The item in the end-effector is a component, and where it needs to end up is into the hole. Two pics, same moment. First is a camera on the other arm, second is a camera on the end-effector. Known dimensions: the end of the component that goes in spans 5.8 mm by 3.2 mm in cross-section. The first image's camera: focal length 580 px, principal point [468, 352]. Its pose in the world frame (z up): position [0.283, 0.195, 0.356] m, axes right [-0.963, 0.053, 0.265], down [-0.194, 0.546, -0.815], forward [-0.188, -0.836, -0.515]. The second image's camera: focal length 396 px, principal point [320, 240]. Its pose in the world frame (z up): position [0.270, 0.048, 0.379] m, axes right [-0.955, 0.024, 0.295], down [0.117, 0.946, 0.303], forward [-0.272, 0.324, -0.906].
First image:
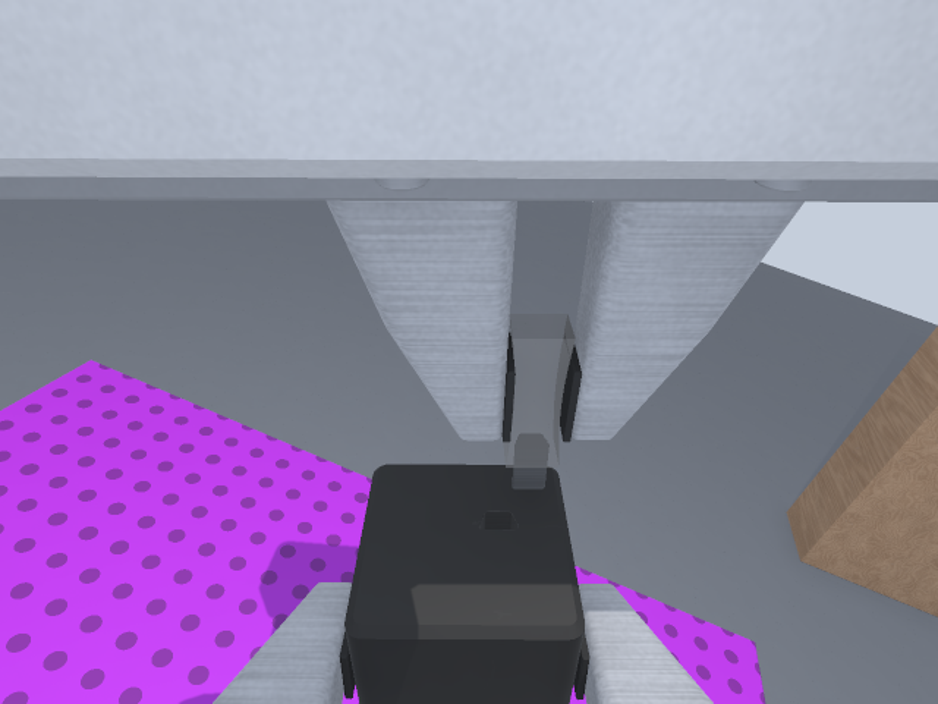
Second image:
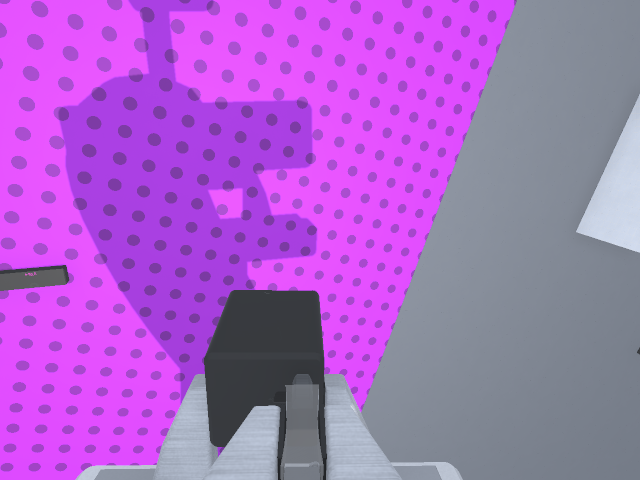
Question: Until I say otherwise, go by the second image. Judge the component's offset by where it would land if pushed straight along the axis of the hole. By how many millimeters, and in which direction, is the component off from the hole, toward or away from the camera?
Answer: 8 mm toward the camera

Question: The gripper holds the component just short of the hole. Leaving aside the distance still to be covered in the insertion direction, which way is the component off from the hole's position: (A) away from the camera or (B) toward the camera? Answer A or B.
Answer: B

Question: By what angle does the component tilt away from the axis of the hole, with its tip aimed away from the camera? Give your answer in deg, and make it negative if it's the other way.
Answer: 0
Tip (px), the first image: [527, 482]
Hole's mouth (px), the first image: [498, 520]
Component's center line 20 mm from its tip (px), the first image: [535, 392]
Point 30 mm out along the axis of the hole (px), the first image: [506, 373]
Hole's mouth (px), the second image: [283, 397]
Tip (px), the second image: [302, 378]
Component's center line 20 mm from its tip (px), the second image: [302, 433]
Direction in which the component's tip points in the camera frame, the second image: [-0.04, -0.32, 0.95]
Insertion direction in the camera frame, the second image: [-0.04, -0.32, 0.95]
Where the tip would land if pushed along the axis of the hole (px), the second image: [302, 375]
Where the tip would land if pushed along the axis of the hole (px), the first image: [527, 487]
